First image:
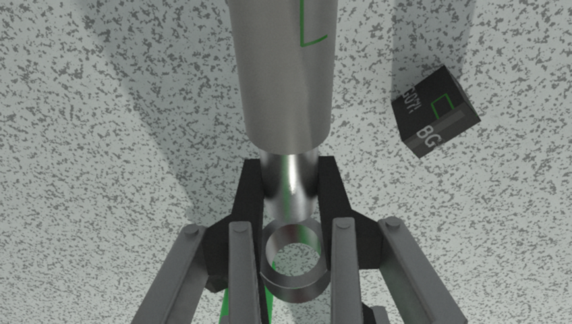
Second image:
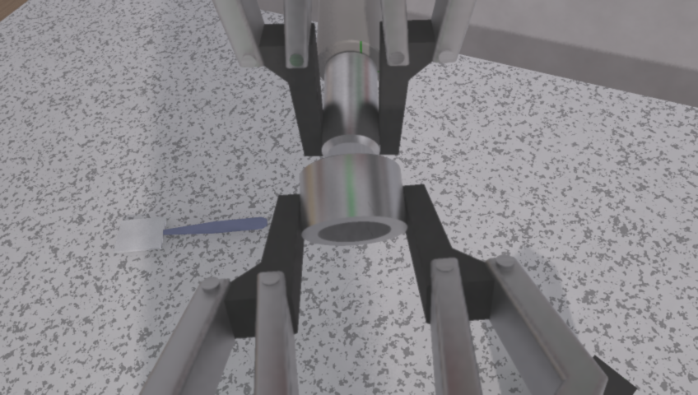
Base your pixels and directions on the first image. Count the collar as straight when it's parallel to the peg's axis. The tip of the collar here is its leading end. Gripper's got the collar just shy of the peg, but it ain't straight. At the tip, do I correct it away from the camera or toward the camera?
Away
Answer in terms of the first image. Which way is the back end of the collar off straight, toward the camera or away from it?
Away from the camera, by 8°.
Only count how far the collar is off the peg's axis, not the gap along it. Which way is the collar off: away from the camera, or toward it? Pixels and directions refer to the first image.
toward
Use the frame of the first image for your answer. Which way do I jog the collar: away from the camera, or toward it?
away
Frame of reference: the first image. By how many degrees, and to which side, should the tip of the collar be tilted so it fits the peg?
4° to the right
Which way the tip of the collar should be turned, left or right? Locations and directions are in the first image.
It should be turned to the right.
